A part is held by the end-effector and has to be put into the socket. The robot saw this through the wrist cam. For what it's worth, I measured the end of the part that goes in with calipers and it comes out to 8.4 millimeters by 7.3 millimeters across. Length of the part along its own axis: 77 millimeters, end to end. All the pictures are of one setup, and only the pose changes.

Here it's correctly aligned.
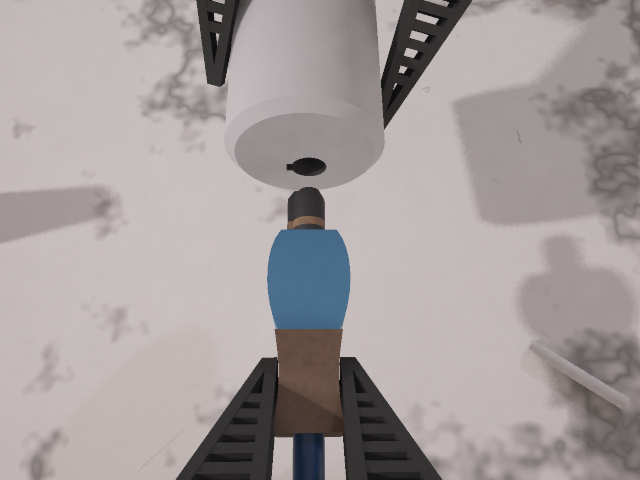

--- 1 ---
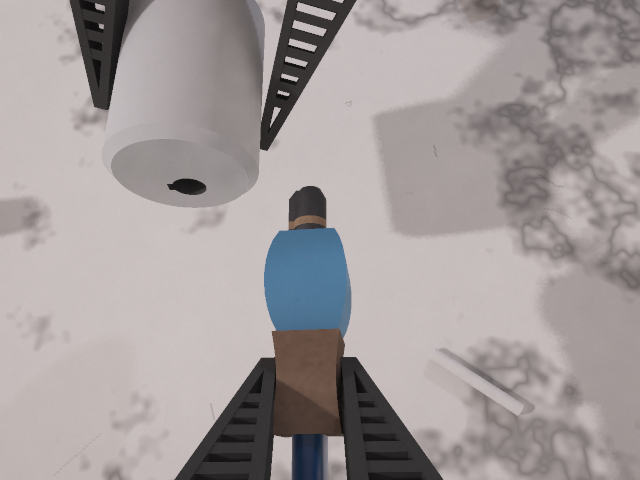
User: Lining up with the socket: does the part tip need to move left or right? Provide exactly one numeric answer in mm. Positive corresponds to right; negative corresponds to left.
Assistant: -29
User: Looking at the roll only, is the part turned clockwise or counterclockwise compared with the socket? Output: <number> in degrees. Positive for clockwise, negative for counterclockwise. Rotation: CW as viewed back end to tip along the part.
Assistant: -7.8
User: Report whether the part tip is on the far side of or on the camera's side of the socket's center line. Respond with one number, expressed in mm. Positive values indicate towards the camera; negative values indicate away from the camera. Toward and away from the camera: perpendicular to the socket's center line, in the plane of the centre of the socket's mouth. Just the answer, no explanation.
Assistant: 12
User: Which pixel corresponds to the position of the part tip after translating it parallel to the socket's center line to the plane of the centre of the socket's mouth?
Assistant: (310,169)
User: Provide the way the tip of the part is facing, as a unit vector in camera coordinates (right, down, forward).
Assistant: [-0.01, -0.93, 0.38]
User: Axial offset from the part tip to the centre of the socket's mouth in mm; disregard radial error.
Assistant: 6 mm

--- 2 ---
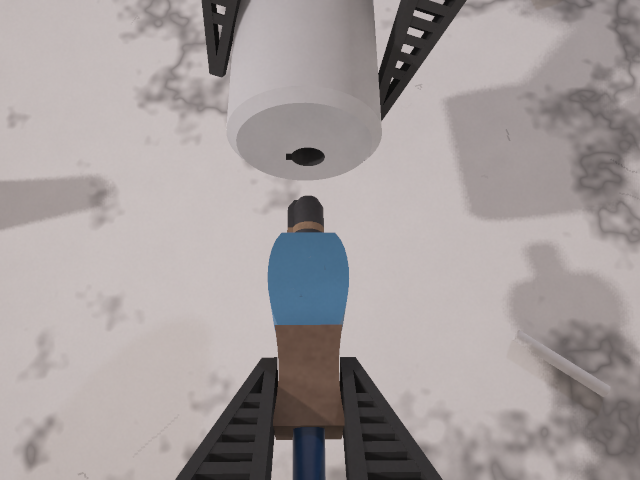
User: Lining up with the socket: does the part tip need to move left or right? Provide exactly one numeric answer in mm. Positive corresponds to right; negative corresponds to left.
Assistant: 0
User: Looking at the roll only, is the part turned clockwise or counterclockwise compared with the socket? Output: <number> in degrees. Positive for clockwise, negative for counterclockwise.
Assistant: -1.7
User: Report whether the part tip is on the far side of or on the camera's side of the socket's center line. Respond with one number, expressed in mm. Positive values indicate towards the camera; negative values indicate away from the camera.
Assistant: -2
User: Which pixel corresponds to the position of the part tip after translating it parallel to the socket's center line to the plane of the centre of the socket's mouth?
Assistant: (308,162)
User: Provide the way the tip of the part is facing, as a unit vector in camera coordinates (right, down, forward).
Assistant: [-0.01, -0.87, 0.49]
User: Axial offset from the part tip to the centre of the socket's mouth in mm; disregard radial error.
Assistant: 11 mm

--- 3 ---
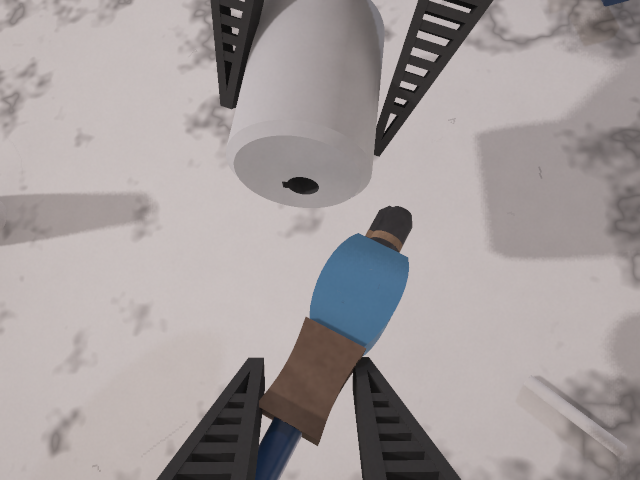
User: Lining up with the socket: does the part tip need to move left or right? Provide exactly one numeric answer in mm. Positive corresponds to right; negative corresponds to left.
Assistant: -25
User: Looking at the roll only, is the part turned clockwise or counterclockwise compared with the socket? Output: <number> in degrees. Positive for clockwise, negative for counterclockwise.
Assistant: 5.7
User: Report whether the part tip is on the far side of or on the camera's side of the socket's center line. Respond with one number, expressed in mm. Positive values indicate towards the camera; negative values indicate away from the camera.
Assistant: 9
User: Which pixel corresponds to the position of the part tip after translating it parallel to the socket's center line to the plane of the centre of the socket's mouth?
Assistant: (404,176)
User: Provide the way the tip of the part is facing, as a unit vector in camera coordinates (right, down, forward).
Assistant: [0.47, -0.80, 0.37]
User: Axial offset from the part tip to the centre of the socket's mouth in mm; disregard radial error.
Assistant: 10 mm

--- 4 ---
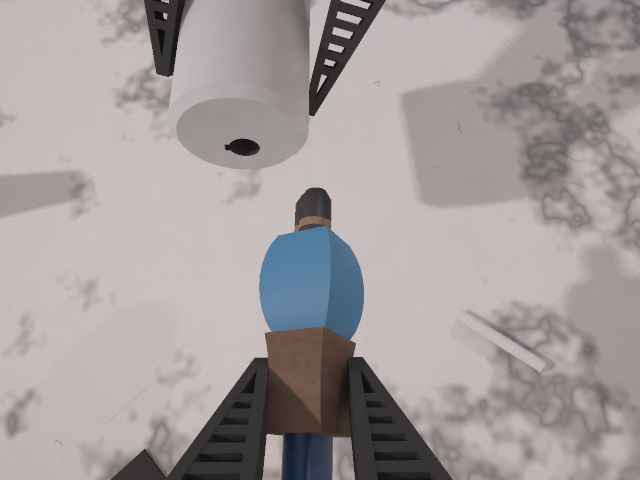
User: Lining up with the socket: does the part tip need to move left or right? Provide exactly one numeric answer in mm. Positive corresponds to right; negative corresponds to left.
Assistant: -18
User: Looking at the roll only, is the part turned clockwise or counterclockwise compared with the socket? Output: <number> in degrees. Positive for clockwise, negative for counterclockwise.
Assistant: -28.6
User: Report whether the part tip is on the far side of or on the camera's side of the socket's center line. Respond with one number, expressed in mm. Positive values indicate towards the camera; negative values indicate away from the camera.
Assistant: 14
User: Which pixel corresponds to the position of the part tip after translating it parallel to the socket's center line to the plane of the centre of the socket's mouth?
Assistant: (316,118)
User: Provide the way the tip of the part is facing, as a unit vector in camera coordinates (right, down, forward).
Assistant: [0.02, -0.92, 0.39]
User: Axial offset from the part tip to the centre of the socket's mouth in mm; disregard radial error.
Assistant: 21 mm

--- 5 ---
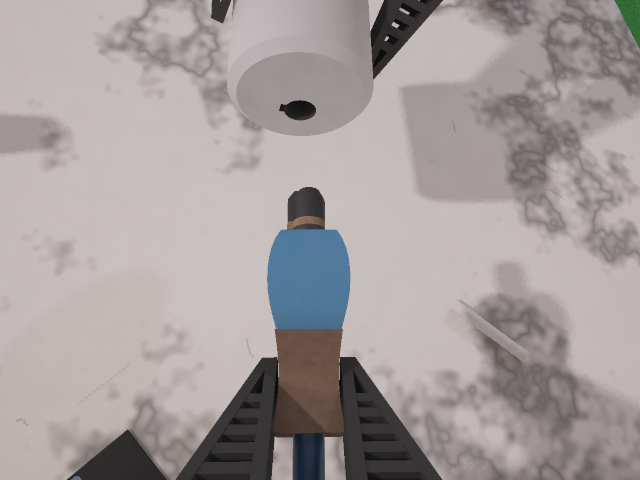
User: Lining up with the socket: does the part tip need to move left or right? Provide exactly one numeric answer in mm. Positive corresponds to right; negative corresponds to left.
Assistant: -2
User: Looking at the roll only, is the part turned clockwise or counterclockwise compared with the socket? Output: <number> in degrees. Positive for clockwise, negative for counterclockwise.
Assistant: -13.3
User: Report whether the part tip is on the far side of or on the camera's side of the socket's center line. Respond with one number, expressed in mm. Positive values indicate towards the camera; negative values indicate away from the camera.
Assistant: 4
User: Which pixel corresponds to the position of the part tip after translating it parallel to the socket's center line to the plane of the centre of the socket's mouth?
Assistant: (308,100)
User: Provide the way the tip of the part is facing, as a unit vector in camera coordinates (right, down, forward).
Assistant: [-0.01, -0.92, 0.39]
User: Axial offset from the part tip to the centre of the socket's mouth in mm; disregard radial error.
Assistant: 26 mm

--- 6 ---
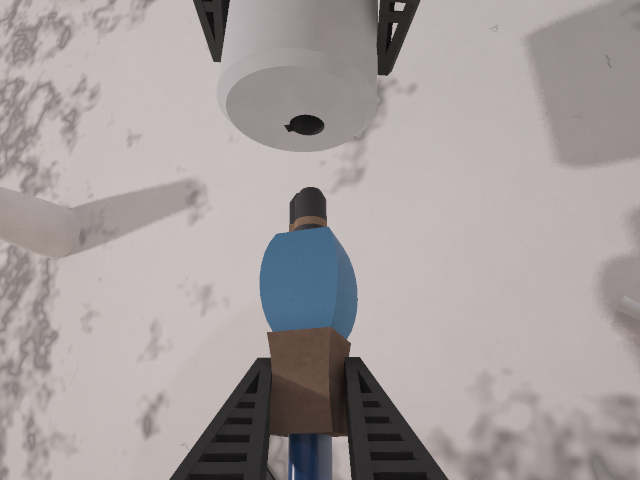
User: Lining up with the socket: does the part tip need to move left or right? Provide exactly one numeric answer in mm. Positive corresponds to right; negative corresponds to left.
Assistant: -2
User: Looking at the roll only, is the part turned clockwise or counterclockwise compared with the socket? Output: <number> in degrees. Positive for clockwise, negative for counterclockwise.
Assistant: 1.2
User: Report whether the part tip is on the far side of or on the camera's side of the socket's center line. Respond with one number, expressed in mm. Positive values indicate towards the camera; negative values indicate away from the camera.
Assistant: -4
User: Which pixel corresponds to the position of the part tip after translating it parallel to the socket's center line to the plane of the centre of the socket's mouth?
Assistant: (314,135)
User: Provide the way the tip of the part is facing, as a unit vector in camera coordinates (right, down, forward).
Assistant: [-0.01, -0.92, 0.39]
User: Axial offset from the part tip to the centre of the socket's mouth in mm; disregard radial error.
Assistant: 15 mm

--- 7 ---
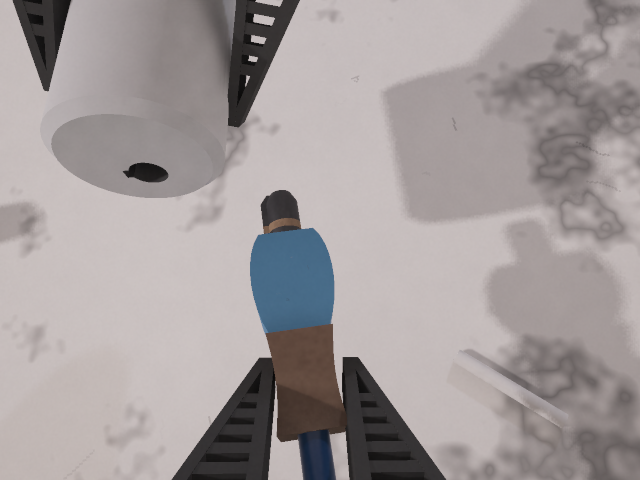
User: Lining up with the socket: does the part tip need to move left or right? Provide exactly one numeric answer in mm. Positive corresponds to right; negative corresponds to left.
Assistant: -29
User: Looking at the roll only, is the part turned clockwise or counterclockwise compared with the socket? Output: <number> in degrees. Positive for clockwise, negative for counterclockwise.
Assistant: 6.6
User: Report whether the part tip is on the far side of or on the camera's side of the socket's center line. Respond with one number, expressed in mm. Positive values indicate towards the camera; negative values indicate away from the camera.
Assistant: -3
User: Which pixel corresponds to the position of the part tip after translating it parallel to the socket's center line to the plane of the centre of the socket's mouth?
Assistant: (280,192)
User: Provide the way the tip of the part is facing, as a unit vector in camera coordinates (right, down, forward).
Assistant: [-0.15, -0.90, 0.40]
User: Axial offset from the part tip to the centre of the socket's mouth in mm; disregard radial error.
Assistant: 1 mm
